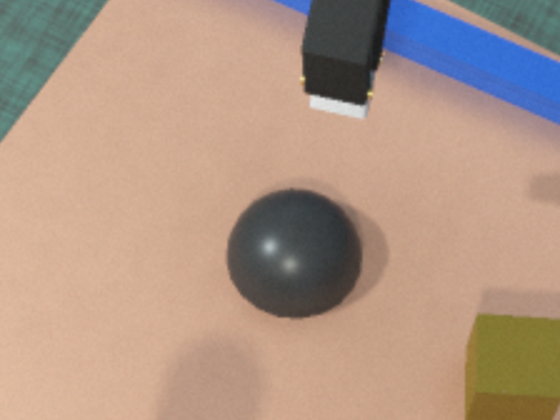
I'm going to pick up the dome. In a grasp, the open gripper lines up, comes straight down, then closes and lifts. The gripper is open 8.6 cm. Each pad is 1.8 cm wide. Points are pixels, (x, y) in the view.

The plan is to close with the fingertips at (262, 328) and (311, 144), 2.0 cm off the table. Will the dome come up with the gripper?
No
